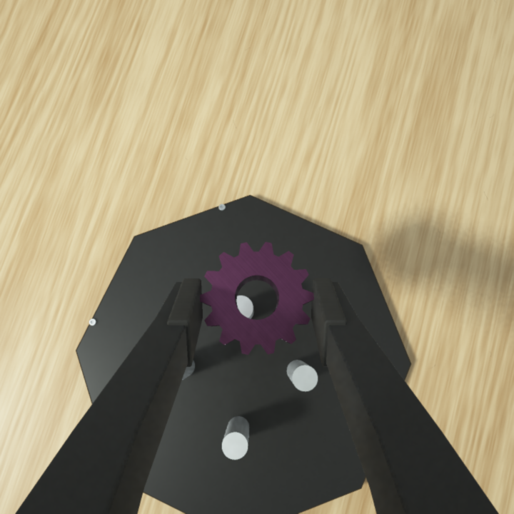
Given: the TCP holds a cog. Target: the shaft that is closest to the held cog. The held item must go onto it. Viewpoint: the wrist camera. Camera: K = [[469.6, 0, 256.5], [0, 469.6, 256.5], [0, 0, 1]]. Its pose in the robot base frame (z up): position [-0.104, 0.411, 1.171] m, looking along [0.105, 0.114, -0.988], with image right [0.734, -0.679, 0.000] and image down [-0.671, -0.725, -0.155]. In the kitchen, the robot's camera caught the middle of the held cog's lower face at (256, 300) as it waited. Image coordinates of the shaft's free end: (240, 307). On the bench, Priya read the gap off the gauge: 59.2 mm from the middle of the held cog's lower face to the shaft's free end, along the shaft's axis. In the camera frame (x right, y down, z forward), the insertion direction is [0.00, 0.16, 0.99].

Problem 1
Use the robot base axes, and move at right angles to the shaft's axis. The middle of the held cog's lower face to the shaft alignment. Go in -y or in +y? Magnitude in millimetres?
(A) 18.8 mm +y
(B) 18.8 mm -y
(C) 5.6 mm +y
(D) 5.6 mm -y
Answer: C
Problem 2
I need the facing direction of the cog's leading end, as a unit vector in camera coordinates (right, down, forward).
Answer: [0.00, 0.15, 0.99]
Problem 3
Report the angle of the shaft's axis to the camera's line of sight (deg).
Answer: 3°
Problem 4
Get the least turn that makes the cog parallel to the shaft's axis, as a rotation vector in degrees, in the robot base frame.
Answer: [0, 0, 0]
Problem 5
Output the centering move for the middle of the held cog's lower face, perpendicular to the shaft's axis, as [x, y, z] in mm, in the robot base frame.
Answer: [-6.2, 5.6, 0.0]
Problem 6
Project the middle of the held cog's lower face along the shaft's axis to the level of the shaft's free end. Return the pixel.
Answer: (256, 307)
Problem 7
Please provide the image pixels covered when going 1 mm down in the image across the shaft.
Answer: 2.0
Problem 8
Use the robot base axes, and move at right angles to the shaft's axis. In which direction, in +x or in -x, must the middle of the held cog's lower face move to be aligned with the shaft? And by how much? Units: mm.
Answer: -x, 6.2 mm
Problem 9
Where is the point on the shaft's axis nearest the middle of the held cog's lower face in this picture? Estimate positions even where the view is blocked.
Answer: (235, 300)
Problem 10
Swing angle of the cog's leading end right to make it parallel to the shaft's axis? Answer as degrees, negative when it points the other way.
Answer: 0
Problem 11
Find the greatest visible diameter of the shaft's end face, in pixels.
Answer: 25 px
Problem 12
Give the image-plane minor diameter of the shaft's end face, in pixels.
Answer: 25 px
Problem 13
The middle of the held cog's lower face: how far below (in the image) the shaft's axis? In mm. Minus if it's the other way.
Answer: -0.1
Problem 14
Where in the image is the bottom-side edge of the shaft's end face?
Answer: (240, 320)
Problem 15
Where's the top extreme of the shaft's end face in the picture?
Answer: (240, 295)
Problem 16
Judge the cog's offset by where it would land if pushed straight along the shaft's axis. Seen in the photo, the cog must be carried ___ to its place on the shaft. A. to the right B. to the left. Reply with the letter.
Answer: B
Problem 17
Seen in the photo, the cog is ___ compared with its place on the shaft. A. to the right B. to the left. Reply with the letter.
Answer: A
